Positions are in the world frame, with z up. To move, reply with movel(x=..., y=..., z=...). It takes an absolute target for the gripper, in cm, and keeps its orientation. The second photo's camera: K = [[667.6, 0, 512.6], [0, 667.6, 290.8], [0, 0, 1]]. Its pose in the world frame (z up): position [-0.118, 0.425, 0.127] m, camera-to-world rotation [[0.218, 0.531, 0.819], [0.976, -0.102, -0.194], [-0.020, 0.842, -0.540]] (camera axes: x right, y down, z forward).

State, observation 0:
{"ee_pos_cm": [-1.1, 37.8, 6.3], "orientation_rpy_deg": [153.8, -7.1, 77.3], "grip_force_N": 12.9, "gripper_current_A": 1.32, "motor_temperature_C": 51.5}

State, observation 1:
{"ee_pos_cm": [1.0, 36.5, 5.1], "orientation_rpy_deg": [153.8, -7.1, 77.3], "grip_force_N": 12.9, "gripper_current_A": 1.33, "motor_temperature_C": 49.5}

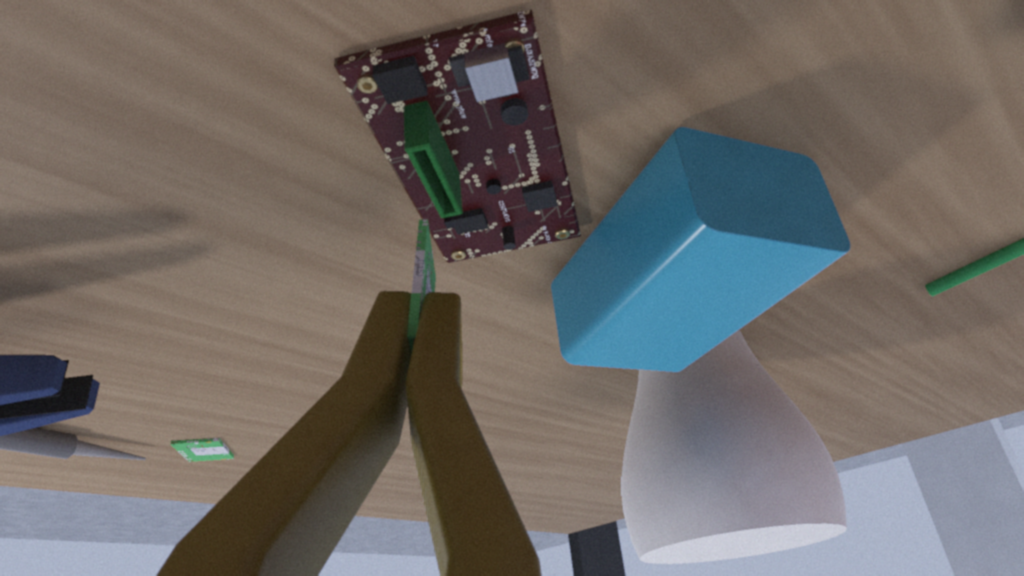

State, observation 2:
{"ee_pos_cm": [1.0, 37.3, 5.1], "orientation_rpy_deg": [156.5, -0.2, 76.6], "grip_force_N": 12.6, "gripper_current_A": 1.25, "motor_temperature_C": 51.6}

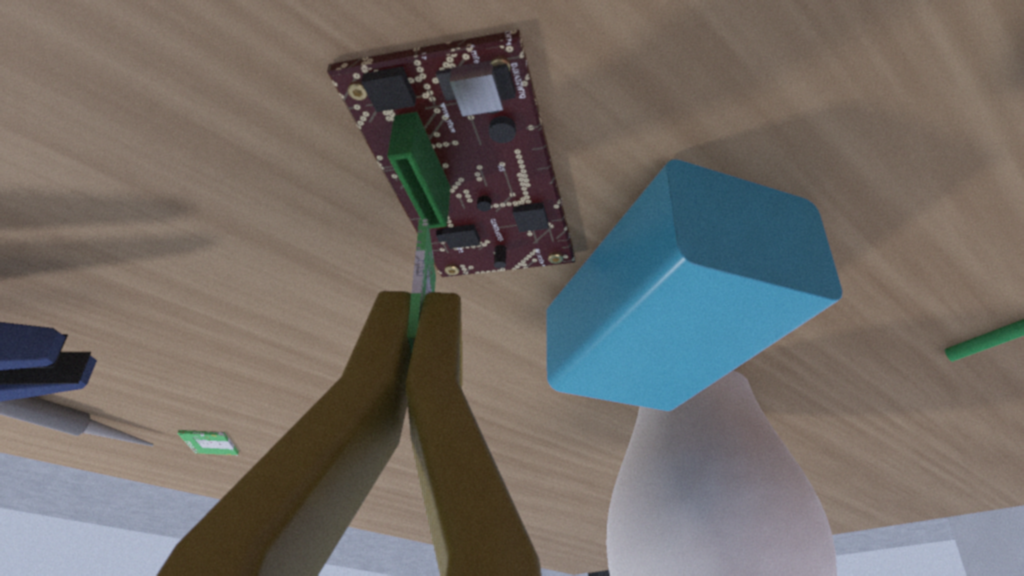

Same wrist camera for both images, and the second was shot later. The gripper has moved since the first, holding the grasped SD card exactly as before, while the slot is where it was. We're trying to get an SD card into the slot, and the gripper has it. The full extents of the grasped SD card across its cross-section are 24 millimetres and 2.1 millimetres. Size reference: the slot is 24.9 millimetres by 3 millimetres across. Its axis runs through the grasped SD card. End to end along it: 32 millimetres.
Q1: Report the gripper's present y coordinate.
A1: 37.3 cm
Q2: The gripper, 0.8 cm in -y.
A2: movel(x=1.0, y=36.5, z=5.1)
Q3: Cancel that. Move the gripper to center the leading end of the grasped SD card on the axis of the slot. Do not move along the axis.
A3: movel(x=0.0, y=37.3, z=5.1)
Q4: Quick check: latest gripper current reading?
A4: 1.25 A
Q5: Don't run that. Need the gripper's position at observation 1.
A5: [1.0, 36.5, 5.1]
